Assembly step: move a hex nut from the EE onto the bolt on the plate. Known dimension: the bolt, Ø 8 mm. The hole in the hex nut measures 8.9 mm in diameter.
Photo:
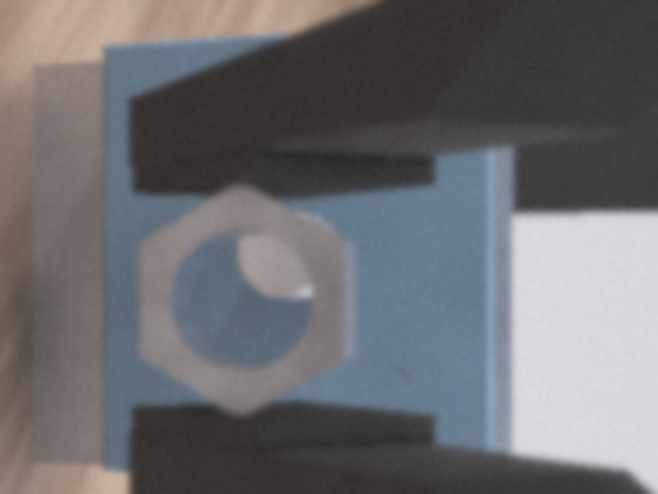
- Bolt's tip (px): (281, 253)
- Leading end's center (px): (256, 300)
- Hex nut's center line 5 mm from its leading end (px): (244, 300)
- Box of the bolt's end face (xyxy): [237, 209, 326, 296]
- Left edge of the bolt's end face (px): (237, 253)
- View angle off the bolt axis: 8 degrees
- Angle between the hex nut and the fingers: 44 degrees
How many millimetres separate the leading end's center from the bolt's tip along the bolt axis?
Hard to tell from nearly end-on: probably 23 to 37 mm. A side view would settle it.
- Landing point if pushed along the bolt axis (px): (309, 300)
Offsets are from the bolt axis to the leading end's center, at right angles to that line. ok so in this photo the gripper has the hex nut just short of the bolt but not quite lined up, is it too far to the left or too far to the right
too far to the right
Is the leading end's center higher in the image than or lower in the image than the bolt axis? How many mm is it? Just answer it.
4.1 mm lower
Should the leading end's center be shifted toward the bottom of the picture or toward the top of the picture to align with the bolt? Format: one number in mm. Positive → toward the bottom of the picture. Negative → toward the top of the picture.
-4.1
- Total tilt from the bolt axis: 0 degrees
